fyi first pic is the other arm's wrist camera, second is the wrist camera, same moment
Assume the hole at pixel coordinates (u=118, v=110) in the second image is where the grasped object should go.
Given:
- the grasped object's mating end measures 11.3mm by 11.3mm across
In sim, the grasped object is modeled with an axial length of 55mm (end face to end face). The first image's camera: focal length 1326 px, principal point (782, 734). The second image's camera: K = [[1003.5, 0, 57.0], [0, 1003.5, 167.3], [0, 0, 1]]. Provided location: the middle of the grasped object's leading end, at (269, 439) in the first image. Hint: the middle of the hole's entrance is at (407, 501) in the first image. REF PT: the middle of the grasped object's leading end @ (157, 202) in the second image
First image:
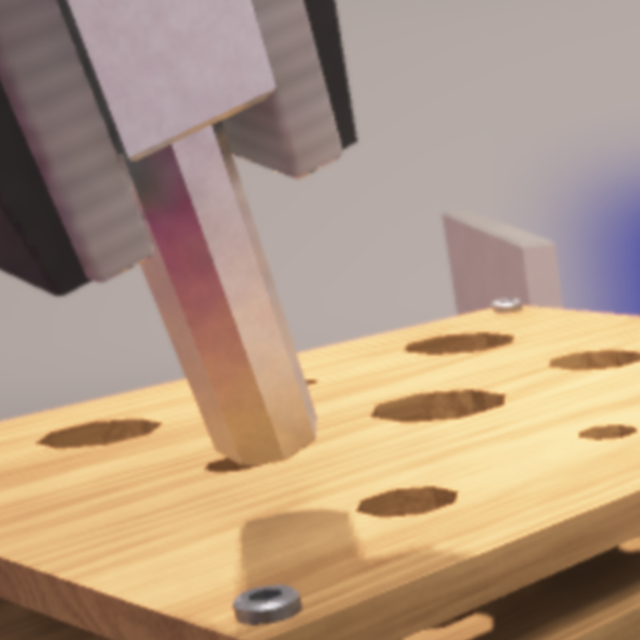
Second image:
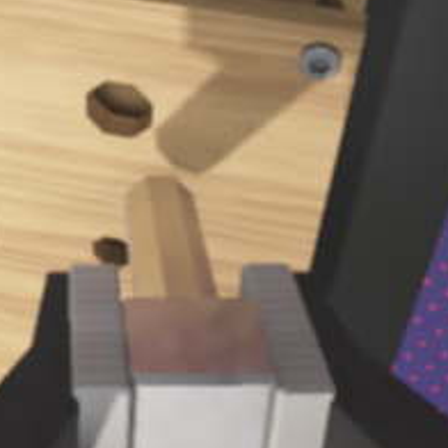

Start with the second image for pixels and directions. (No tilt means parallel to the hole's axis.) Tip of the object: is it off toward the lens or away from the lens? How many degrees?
Away from the lens, 17°
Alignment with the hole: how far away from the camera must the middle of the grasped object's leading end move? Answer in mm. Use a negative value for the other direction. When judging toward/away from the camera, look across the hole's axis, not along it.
-10
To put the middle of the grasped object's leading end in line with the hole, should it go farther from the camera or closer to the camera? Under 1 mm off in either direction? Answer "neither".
Closer
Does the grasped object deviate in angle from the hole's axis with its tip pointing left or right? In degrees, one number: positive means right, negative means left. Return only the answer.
-13
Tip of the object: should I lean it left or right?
Right.
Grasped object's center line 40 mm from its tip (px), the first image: (142, 89)
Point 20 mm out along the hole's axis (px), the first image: (376, 330)
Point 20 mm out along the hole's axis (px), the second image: (88, 188)
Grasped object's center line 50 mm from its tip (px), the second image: (194, 403)
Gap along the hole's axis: 8 mm
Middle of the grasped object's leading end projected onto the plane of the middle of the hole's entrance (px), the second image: (167, 170)
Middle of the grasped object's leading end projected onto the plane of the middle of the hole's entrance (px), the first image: (285, 508)
